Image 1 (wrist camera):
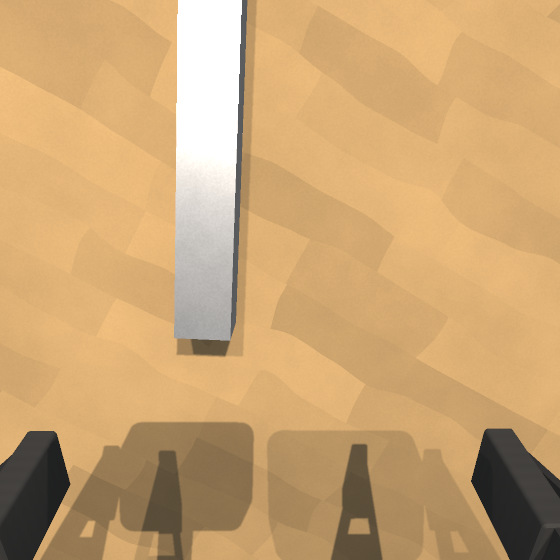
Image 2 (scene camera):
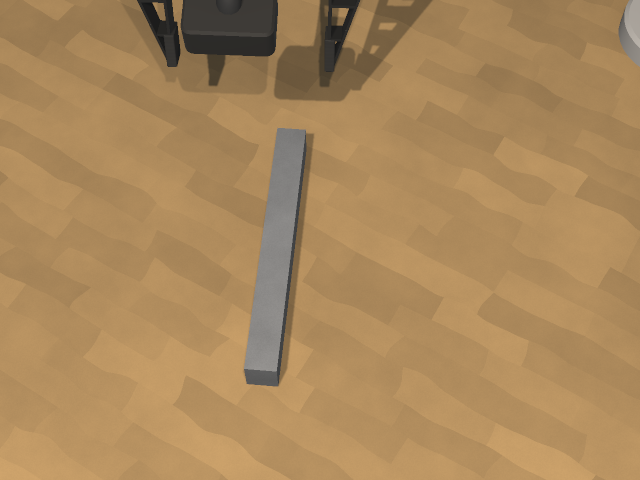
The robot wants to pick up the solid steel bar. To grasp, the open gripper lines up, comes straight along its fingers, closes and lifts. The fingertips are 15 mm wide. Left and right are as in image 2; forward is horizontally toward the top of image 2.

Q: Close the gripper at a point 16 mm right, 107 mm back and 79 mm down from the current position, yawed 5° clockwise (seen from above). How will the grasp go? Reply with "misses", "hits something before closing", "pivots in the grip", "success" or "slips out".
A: success
